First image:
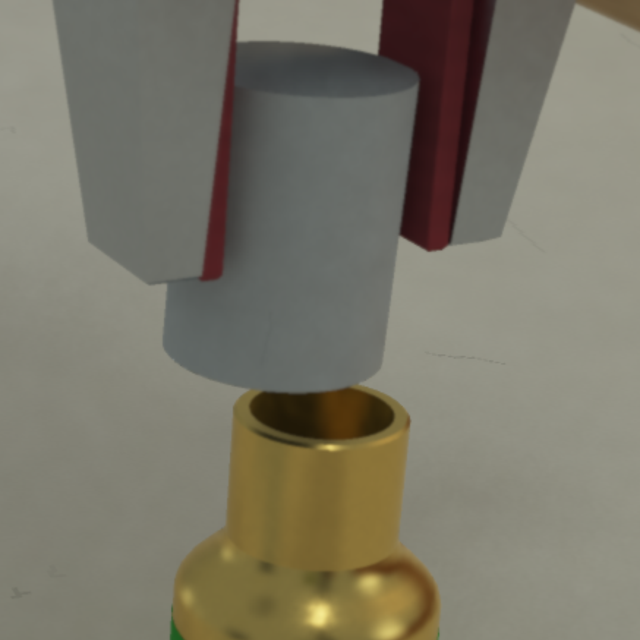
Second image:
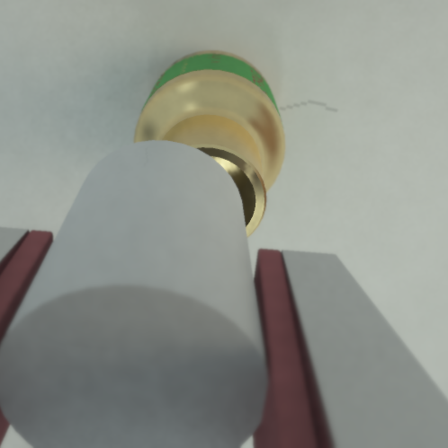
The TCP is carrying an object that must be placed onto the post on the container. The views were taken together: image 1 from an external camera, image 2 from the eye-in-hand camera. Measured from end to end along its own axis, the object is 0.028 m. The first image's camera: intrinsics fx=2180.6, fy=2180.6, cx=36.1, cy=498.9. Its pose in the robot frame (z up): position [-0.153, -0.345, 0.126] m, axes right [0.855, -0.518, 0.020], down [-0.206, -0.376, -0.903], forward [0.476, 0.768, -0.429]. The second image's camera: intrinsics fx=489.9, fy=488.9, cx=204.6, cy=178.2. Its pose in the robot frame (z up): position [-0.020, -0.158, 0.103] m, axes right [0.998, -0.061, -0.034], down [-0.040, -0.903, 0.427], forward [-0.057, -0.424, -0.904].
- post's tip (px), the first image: (321, 410)
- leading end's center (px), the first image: (271, 352)
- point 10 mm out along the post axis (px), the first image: (329, 316)
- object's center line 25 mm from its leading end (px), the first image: (298, 100)
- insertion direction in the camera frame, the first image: [-0.02, 0.90, 0.43]
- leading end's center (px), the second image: (160, 216)
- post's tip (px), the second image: (205, 202)
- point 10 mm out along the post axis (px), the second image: (202, 239)
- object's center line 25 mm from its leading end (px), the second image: (136, 365)
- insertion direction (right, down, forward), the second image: [0.03, -0.43, 0.90]
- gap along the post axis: 7 mm
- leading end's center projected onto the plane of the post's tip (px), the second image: (166, 193)
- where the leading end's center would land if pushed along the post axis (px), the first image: (267, 415)

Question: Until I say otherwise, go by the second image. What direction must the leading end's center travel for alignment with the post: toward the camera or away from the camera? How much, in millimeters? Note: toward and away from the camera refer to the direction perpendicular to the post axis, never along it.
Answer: 0 mm

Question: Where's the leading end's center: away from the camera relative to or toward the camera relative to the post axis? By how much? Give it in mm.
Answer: 0 mm

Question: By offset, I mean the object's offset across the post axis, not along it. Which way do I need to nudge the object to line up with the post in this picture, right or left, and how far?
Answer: Right, 6 mm

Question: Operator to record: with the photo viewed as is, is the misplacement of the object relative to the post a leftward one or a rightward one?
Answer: Leftward

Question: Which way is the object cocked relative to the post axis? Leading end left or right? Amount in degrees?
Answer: left, 2°

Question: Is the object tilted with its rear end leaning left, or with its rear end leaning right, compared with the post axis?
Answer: right

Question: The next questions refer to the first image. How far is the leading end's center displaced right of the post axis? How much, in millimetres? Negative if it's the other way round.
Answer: -5
